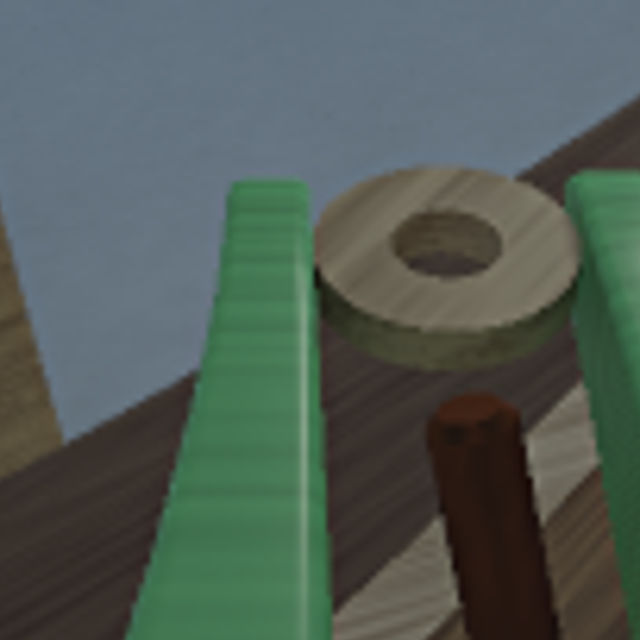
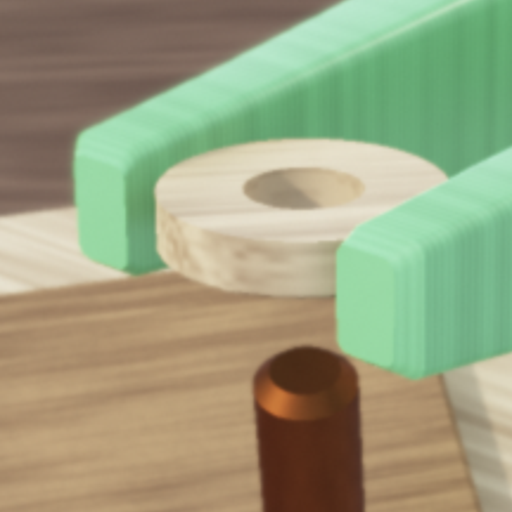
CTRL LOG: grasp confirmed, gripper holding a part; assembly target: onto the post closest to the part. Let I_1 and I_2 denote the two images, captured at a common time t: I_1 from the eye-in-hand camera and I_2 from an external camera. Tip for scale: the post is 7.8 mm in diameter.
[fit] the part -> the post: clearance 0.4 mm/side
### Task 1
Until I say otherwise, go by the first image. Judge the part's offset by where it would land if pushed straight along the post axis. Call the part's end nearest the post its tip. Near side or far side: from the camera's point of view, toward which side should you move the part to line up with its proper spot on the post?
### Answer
Far side
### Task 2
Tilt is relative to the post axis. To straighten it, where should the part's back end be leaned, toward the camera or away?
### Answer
It should be leaned away from the camera.
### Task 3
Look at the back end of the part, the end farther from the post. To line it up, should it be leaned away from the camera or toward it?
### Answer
Away
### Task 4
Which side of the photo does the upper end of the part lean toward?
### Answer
The right.
